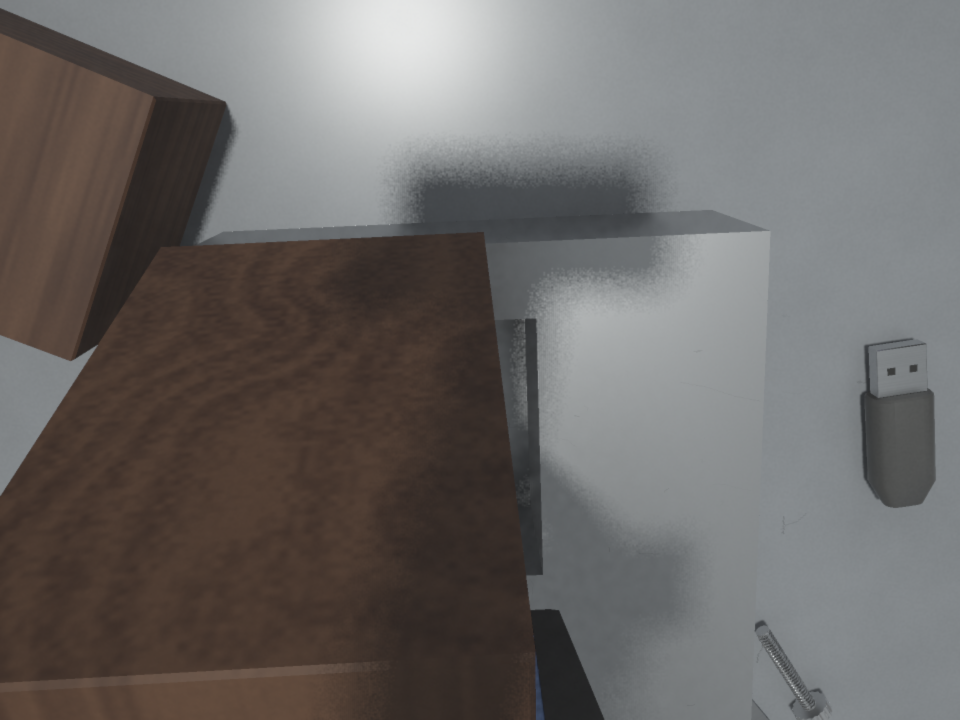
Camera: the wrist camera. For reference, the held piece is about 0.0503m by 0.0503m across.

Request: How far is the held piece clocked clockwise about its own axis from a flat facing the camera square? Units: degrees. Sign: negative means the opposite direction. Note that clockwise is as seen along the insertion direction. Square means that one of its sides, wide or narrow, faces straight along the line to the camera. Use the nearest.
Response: -14
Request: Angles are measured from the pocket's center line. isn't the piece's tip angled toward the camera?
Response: yes
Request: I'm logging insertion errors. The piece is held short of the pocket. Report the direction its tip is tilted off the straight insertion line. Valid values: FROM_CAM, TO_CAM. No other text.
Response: TO_CAM
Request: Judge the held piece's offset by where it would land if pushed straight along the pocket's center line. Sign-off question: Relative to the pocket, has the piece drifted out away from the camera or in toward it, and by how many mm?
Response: In toward the camera, 20 mm
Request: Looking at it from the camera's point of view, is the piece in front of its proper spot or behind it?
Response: front
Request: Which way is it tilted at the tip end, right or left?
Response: left
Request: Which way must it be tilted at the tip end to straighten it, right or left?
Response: right
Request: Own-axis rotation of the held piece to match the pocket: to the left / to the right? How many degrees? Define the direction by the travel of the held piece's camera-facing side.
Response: 0°
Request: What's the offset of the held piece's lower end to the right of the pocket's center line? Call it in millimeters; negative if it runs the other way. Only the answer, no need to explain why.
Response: -15
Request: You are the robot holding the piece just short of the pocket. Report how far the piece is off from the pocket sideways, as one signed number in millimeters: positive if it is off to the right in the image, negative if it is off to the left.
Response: -15 mm
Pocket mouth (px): (403, 458)
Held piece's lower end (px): (340, 375)
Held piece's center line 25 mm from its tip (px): (326, 463)
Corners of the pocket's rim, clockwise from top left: (252, 331), (536, 318), (543, 574), (280, 587)
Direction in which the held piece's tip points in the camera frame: [-0.04, -0.50, 0.86]
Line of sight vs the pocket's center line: 21°
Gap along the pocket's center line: 21 mm
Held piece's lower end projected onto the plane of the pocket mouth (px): (354, 345)
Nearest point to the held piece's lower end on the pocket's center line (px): (396, 501)
